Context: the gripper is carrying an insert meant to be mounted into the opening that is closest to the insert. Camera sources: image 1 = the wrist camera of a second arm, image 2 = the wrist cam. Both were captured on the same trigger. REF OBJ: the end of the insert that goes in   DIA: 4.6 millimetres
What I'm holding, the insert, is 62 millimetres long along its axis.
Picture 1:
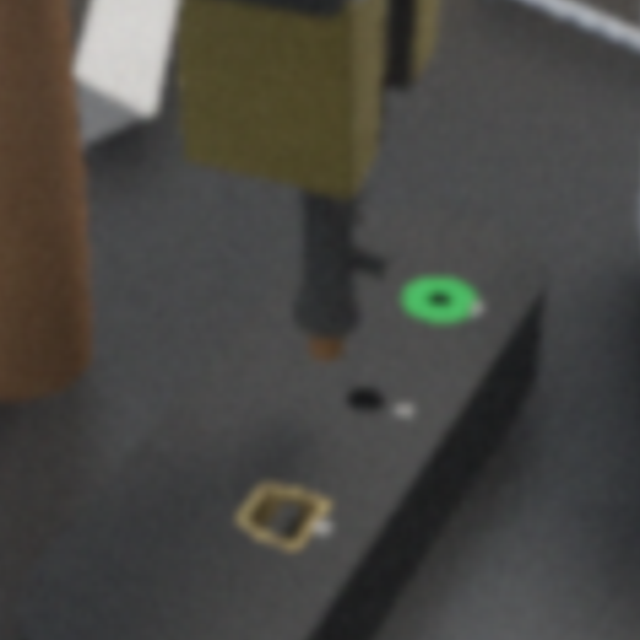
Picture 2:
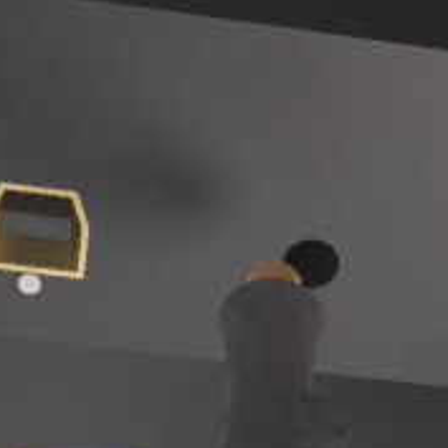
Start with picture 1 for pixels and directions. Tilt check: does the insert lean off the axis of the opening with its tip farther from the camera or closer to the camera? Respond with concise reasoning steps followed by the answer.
If it were straight, the insert would be seen about 52° from end-on
It's seen about 47° from end-on
Its rear end leans 52 - 47 = 5° closer to the camera, so its tip points farther from the camera
Answer: farther
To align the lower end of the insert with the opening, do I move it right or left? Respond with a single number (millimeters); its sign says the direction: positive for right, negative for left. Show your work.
Tip at (326, 350), opening at (366, 399)
Gap along the axis ≈ 9.9 mm
Pushed straight in, it lands at (326, 410)
Its miss has a component of 39.7 px left
Scale that way ≈ 7.74 px/mm
Offset = 39.7 / 7.74 = 5.1 mm
Answer: 5.1
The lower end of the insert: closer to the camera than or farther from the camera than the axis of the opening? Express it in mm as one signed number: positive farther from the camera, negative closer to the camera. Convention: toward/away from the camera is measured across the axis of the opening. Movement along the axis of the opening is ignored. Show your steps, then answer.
Picture 1: tip at (326, 350), opening at (366, 399)
Picture 2: tip at (274, 283), opening at (310, 264)
Let g be the gap along the axis, d the offset away from picture 1's camera, and s the offset to the right in picture 1
s ≈ -5.1 mm
In picture 1 it looks 6.0 mm out along the axis: 0.77 g + 0.63 d + 0.01 s = 6.0
In picture 2 it looks -3.2 mm across the axis (right is positive): 0.99 d + 0.15 s = -3.2
Solving: g = 9.9 mm, d = -2.5 mm
Answer: -2.5
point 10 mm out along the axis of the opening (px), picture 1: (367, 339)
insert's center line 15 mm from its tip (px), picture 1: (327, 260)
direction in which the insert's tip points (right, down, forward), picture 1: [0.07, 0.82, 0.57]
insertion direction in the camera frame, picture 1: [0.06, 0.86, 0.51]
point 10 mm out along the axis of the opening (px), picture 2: (317, 326)
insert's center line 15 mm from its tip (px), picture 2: (268, 388)
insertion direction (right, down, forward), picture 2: [-0.04, -0.64, 0.76]
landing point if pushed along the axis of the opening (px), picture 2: (270, 223)
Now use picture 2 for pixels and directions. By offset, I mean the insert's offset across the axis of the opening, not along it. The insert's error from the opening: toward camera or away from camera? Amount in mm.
Toward camera, 4.7 mm.
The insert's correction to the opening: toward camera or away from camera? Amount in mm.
Away from camera, 4.7 mm.
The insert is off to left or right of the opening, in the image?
Left
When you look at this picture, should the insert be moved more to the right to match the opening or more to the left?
right
